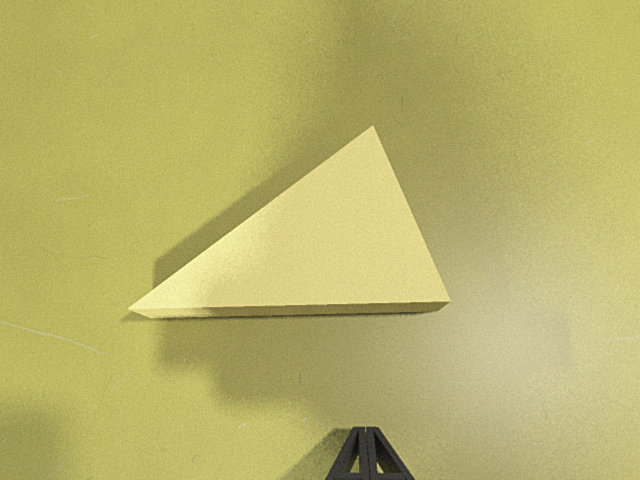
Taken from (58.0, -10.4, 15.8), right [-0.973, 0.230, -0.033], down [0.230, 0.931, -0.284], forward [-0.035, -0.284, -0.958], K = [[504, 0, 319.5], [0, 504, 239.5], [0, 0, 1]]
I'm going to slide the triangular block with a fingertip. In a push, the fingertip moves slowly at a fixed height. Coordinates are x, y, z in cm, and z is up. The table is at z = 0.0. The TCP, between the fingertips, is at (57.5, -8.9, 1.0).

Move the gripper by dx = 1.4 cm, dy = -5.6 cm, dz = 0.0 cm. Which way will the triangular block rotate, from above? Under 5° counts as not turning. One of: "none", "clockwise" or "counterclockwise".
clockwise
